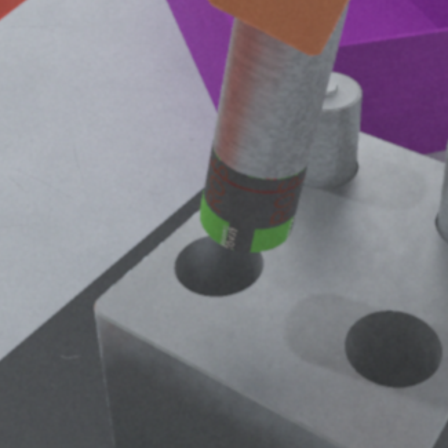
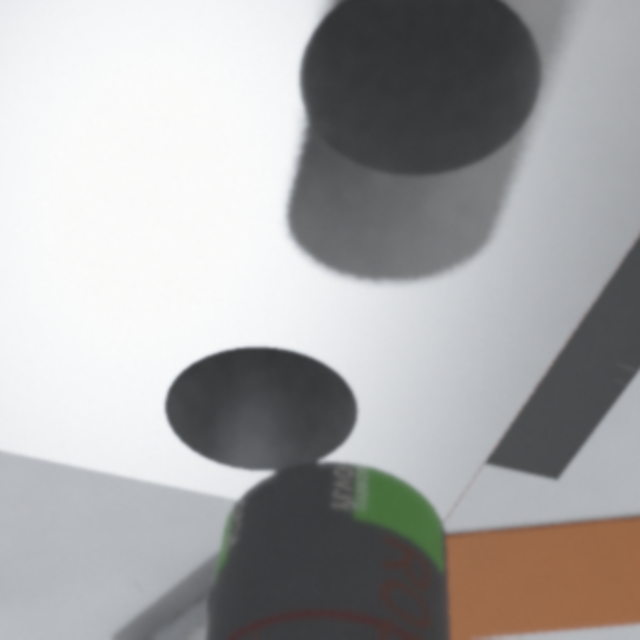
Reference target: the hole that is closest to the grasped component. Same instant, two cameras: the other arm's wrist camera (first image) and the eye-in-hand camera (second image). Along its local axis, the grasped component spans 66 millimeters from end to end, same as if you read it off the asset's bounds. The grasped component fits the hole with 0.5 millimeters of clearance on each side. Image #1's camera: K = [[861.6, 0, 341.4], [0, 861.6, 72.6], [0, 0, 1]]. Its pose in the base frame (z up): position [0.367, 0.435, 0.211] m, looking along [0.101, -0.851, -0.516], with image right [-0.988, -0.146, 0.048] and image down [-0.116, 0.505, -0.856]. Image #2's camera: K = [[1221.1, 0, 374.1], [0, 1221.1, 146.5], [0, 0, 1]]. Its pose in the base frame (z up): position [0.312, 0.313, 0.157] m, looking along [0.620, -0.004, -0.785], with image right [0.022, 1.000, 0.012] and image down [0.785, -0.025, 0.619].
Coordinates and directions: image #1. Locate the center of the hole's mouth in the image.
(219, 264)

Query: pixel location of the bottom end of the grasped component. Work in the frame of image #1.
(246, 220)

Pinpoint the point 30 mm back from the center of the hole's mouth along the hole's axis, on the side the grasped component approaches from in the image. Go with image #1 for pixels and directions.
(215, 152)

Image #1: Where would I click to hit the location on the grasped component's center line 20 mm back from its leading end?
(263, 139)

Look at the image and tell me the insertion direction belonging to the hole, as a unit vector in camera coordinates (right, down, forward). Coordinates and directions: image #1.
[-0.05, 0.86, 0.52]

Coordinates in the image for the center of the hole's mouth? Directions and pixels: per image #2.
(261, 411)

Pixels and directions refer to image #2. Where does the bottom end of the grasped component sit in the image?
(335, 541)

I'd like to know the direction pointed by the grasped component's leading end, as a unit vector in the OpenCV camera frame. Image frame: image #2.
[0.02, -0.48, 0.88]

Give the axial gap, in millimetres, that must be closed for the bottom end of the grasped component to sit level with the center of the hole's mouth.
20.4 mm

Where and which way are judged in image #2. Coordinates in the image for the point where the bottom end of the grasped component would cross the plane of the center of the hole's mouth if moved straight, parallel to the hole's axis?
(337, 354)

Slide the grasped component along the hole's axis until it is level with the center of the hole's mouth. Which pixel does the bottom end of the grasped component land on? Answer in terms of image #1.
(247, 296)

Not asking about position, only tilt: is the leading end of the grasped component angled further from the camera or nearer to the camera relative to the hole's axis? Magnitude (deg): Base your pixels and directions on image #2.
9° further

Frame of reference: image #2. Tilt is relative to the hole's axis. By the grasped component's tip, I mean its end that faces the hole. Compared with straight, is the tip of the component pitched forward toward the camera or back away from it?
The tip is pitched back away from the camera.

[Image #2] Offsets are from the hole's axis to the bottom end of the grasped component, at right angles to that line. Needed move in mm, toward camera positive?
-8.8 mm

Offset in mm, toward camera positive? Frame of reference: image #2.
8.8 mm

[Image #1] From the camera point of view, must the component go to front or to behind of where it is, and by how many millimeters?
To behind, 9.8 mm

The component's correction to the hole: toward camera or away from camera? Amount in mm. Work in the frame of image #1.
Away from camera, 9.8 mm.
